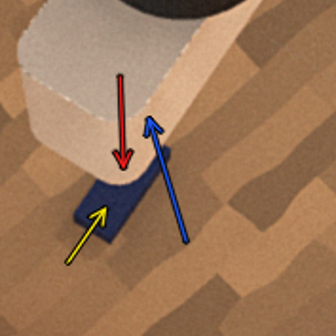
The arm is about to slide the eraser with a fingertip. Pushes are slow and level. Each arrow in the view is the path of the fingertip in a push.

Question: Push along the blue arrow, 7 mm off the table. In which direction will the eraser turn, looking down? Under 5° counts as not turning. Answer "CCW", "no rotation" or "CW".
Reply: CCW
